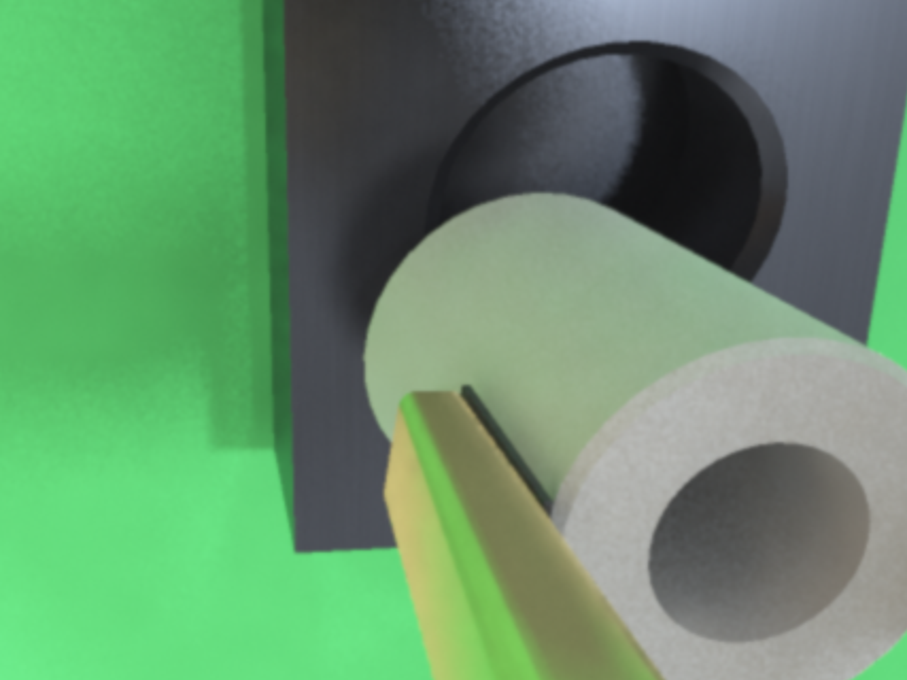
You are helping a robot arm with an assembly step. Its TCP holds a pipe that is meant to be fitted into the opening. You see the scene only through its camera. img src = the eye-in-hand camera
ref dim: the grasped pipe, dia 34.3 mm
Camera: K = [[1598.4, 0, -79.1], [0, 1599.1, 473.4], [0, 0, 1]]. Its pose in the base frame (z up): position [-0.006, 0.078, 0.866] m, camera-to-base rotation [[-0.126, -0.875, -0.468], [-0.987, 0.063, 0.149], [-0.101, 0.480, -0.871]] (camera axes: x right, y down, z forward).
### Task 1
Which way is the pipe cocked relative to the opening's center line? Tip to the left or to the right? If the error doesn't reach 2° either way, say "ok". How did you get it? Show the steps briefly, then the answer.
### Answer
Tip at (519, 347)
50 mm back along its center line: (747, 535)
If it were straight, that would be at (655, 594)
The difference has a component of 79.1 px to the right
At about 12.64 px/mm, that's 79.1 / 12.64 = 6.3 mm
Its rear end leans asin(6.3 / 50) = 7° that way, so its tip points to the left
Final answer: Left
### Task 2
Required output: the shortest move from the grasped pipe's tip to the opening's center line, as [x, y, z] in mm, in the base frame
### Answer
[10.0, -11.3, 0.0]
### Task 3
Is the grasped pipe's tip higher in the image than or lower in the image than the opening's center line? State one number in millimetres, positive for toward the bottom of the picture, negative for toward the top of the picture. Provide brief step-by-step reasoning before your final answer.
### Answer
Tip at (519, 347), opening at (603, 213)
Gap along the axis ≈ 12.5 mm
Pushed straight in, it lands at (495, 303)
Its miss has a component of 94.6 px toward the bottom of the picture
Scale that way ≈ 8.34 px/mm
Offset = 94.6 / 8.34 = 11.3 mm
Final answer: 11.3
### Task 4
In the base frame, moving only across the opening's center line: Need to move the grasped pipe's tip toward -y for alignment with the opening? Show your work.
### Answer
Move to the right ≈ 9.9 mm, along [-0.13, -0.99, 0.00]
Move toward the bottom of the picture ≈ -11.3 mm, along [-0.99, 0.13, 0.00]
y: 9.9 × -0.99 + -11.3 × 0.13 = -11.3 mm
Final answer: Yes
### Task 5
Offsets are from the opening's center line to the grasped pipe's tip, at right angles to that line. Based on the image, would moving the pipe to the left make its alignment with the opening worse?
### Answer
Yes
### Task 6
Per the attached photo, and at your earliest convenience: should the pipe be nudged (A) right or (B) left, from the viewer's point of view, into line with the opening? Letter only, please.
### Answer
A
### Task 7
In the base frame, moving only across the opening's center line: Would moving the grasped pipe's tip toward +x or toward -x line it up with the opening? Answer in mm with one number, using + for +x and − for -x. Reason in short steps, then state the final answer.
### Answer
Move to the right ≈ 9.9 mm, along [-0.13, -0.99, 0.00]
Move toward the bottom of the picture ≈ -11.3 mm, along [-0.99, 0.13, 0.00]
x: 9.9 × -0.13 + -11.3 × -0.99 = 9.9 mm
Final answer: 9.9
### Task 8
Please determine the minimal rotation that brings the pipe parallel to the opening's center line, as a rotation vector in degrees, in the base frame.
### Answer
[-8, -6, 0]
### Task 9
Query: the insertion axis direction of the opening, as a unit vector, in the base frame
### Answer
[0.00, 0.00, -1.00]
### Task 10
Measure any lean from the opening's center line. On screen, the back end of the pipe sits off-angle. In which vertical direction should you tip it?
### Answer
Down
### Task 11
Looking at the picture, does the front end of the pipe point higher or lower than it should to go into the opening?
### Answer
lower
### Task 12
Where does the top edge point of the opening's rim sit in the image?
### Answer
(636, 59)
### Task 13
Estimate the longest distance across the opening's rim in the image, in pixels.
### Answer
338
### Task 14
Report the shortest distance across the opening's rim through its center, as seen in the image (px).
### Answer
279
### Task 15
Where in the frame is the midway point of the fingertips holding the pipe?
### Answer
(646, 443)
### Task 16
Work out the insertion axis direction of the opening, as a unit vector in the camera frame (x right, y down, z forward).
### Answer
[0.10, -0.48, 0.87]
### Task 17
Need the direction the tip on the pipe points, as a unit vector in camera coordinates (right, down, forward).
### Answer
[-0.03, -0.38, 0.92]
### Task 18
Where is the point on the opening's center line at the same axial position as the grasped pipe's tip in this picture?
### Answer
(634, 253)
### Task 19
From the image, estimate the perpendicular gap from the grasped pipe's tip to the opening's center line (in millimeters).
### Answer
15.1
